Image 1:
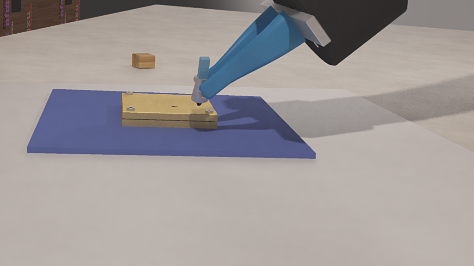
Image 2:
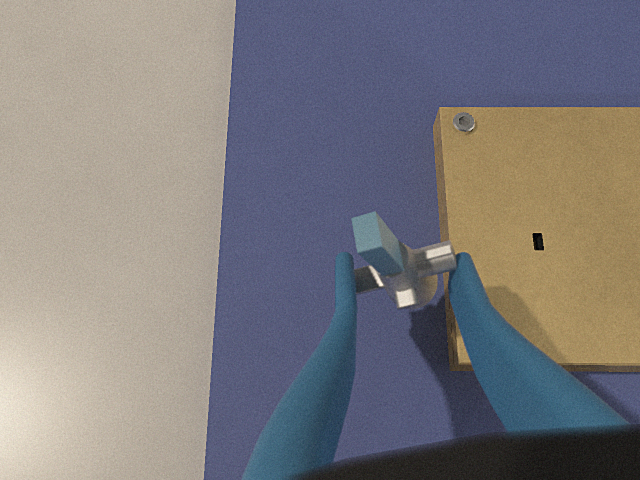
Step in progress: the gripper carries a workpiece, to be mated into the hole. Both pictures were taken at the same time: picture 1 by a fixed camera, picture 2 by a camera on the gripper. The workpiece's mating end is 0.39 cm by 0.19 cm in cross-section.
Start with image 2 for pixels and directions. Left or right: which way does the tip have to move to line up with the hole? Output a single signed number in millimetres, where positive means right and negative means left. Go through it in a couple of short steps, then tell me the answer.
Tip at [416, 287], hole at [538, 241]
Gap along the axis ≈ 8.1 mm
Pushed straight in, it lands at [411, 297]
Its miss has a component of 131.9 px left
Scale that way ≈ 4.38 px/mm
Offset = 131.9 / 4.38 = 30.1 mm
Final answer: +30.1
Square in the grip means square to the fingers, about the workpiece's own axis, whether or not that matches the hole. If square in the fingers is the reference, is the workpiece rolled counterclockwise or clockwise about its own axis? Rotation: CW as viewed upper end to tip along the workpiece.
Counterclockwise
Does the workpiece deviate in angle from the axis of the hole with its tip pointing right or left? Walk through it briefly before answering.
Tip at [416, 287]
30 mm back along its center line: [377, 244]
If it were straight, that would be at [442, 237]
The difference has a component of 63.8 px left
At about 6.01 px/mm, that's 63.8 / 6.01 = 10.6 mm
Its upper end leans asin(10.6 / 30) = 21° that way, so its tip points right
Final answer: Right
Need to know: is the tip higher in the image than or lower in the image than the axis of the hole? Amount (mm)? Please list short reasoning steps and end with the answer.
Tip at [416, 287], hole at [538, 241]
Gap along the axis ≈ 8.1 mm
Pushed straight in, it lands at [411, 297]
Its miss has a component of 55.3 px toward the bottom of the picture
Scale that way ≈ 4.19 px/mm
Offset = 55.3 / 4.19 = 13.2 mm
Final answer: 13.2 mm lower
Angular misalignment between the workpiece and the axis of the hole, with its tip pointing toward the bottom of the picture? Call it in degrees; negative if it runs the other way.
-1
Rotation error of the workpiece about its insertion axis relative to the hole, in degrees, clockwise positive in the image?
-9
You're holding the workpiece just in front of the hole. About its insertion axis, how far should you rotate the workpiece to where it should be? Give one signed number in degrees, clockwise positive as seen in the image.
+9°
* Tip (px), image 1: [198, 105]
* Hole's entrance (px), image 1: [174, 106]
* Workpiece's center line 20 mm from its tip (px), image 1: [202, 79]
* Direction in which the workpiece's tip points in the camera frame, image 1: [-0.14, 0.81, 0.56]
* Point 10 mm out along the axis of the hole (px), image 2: [553, 225]
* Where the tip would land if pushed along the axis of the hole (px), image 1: [198, 117]
